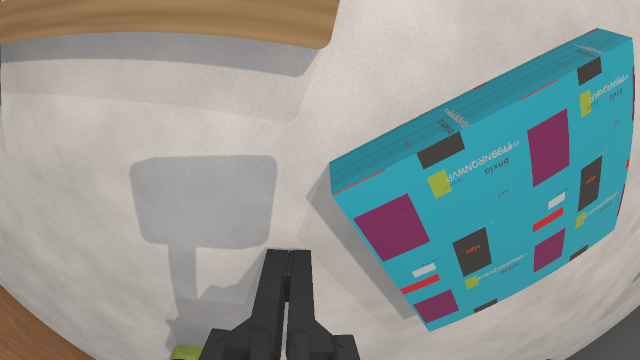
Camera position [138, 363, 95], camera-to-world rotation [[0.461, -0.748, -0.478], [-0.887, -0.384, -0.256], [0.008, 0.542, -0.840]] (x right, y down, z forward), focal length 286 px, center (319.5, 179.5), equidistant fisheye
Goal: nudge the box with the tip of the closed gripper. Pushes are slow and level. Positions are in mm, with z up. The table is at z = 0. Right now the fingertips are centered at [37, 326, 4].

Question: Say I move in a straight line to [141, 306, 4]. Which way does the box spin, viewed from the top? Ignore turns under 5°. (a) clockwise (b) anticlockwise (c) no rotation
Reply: a

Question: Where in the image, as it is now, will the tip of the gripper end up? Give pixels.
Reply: [466, 96]

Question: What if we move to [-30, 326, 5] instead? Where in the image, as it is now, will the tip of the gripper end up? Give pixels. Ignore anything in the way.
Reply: [249, 321]
